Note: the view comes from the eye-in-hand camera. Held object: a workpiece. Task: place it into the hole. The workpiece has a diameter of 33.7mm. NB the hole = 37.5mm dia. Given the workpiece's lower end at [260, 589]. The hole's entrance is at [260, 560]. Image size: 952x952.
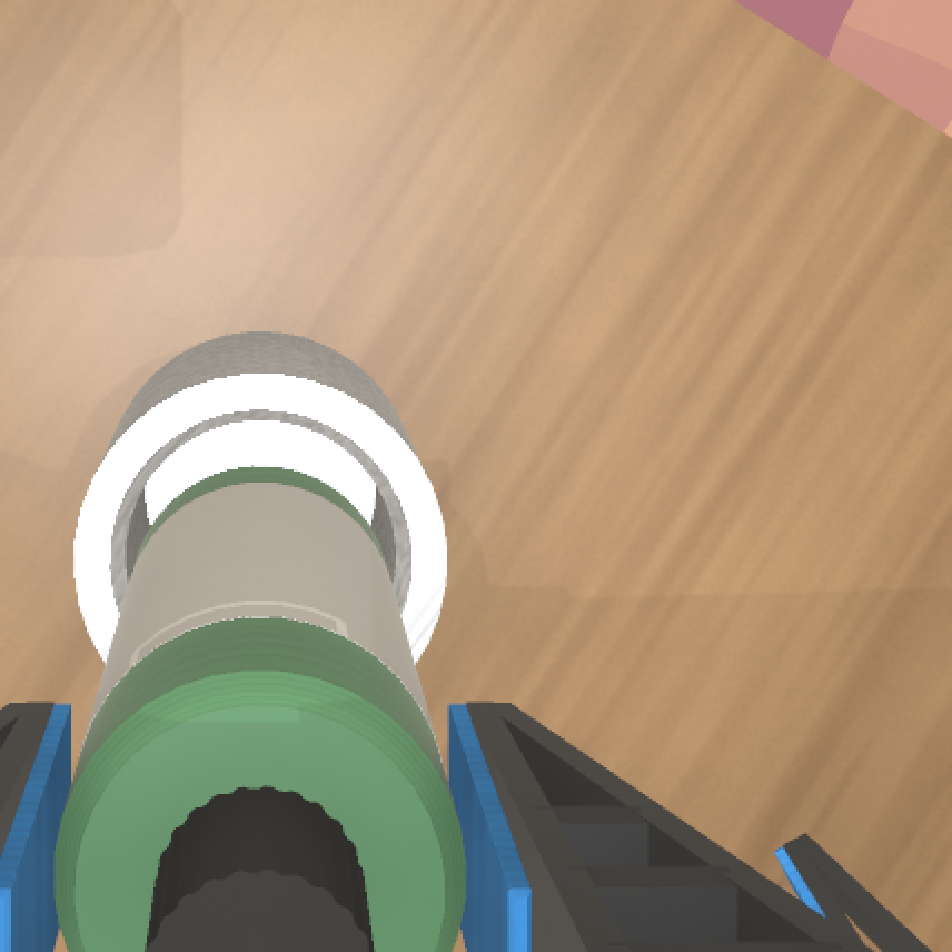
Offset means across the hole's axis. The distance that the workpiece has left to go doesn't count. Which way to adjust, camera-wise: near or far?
Near.
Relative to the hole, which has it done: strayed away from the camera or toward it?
away
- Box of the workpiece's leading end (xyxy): [148, 476, 372, 701]
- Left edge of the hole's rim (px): [124, 560]
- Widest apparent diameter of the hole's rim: 273 px
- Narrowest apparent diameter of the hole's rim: 271 px
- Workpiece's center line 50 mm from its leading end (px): [260, 773]
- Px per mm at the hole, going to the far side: 7.3
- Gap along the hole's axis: 7 mm
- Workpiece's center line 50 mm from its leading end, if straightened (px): [260, 774]
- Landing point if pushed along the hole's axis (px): [260, 571]
